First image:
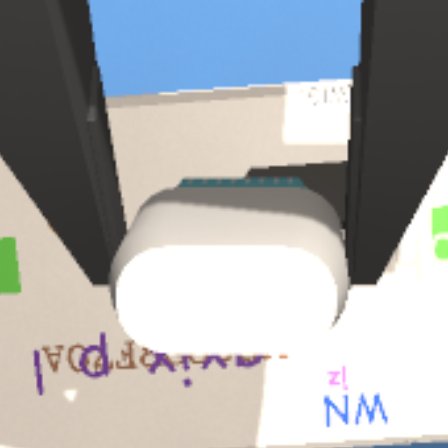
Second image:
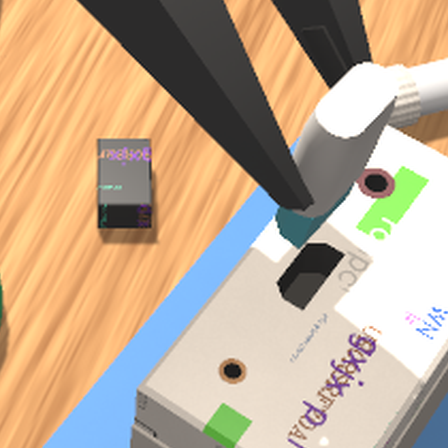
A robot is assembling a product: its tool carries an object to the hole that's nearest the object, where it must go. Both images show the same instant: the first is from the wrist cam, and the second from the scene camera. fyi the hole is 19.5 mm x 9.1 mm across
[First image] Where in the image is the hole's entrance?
(301, 198)
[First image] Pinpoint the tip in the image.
(241, 214)
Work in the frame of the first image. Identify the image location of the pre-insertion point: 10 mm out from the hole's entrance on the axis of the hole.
(301, 202)
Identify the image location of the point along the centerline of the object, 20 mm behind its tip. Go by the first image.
(235, 251)
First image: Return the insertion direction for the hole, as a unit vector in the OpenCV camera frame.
[0.01, -0.27, 0.96]
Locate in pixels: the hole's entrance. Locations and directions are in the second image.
(307, 272)
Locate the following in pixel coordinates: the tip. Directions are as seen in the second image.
(308, 210)
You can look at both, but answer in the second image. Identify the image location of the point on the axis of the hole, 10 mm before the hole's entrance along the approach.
(313, 248)
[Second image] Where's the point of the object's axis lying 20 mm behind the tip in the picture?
(330, 159)
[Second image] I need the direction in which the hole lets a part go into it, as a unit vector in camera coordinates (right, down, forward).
[-0.01, 0.62, 0.78]
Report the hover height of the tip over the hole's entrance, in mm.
33 mm
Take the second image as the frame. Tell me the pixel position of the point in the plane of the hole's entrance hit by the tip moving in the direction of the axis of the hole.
(291, 291)
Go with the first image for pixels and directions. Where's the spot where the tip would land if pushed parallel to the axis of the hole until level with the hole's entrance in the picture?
(252, 198)
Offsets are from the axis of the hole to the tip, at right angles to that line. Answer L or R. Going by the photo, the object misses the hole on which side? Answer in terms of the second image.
L
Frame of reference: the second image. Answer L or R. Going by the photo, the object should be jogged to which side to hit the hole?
R
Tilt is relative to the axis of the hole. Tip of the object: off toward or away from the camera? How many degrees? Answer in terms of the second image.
Away, 2°
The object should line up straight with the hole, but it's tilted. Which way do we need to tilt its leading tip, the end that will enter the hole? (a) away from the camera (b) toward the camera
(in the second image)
b
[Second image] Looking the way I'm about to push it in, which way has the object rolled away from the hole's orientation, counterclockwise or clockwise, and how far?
Clockwise, 4°.
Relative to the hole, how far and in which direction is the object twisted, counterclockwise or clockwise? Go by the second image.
It's twisted 4° clockwise.
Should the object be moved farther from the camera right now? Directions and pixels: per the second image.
Yes
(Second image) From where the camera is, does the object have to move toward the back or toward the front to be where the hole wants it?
back
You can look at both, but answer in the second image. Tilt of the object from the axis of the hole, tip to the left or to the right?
Left
